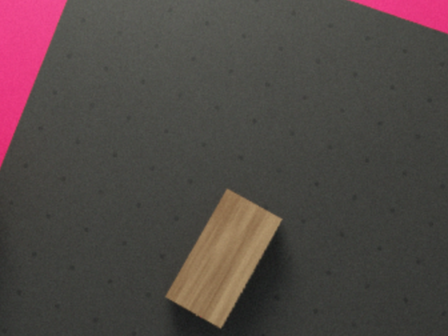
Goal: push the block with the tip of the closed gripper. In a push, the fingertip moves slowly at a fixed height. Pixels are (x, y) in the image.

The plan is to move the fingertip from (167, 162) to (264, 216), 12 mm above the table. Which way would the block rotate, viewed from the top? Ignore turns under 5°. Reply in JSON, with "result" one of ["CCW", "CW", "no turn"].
{"result": "CW"}

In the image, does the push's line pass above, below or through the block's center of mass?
Above it

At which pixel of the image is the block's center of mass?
(224, 259)
